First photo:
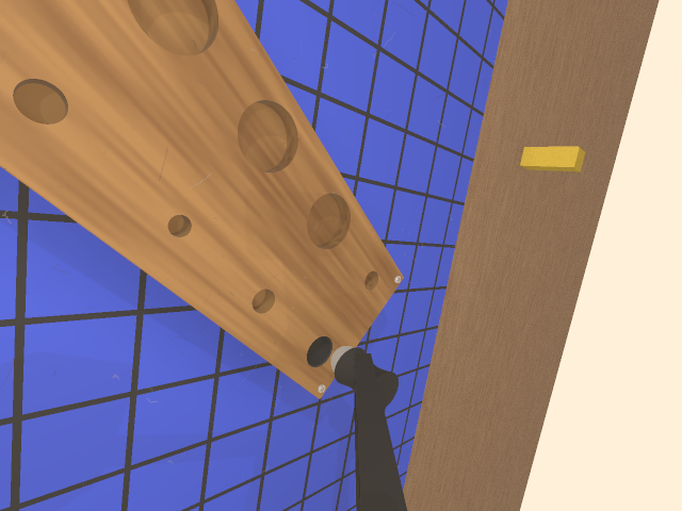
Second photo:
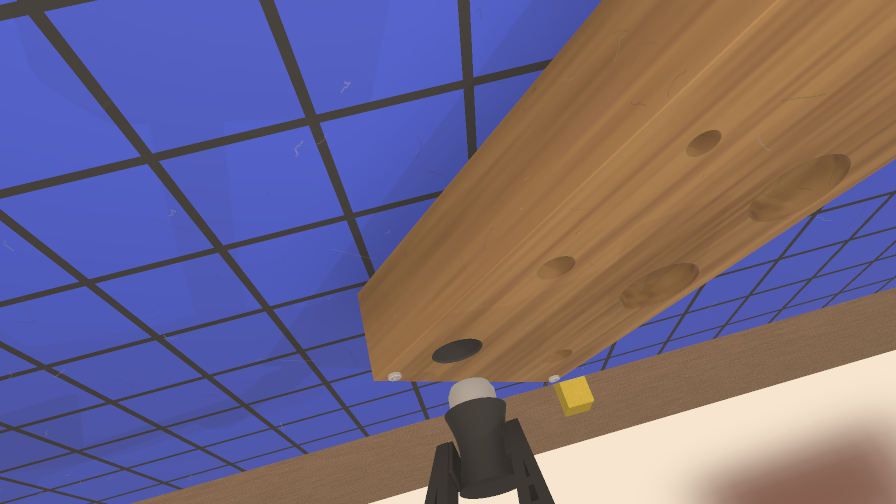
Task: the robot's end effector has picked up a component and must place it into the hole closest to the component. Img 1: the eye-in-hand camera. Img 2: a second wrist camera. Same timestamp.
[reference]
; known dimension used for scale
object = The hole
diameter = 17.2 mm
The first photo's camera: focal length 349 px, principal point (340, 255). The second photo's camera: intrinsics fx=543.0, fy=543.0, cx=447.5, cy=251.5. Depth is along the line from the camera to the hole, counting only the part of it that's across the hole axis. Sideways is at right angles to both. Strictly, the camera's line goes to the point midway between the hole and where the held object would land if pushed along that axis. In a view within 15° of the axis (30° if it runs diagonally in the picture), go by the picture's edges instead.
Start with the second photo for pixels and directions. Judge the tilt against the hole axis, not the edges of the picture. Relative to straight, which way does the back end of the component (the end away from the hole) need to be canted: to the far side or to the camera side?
Far side
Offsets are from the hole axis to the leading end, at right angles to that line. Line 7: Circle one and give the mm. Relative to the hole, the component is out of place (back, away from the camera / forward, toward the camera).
Back, away from the camera, 5.4 mm
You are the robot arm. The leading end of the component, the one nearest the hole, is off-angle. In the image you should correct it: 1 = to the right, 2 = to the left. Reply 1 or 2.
2
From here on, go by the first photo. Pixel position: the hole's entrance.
(320, 351)
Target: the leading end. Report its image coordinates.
(340, 357)
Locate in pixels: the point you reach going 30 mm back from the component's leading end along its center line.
(376, 387)
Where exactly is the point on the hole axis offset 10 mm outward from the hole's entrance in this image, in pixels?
(331, 359)
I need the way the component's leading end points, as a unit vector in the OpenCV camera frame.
[-0.58, -0.27, 0.77]
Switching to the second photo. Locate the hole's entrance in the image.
(457, 351)
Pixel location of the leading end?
(469, 386)
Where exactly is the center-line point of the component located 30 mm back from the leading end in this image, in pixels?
(490, 473)
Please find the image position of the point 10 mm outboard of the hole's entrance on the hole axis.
(464, 377)
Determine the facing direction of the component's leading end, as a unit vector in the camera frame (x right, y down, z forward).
[-0.19, -0.76, 0.62]
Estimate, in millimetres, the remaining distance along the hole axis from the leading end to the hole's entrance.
11.7 mm
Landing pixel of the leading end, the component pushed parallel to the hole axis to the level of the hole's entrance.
(460, 356)
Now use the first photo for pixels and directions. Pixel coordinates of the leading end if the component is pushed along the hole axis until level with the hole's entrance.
(327, 348)
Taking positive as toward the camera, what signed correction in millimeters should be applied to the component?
+4.0 mm
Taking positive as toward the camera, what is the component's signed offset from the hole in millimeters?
-4.0 mm
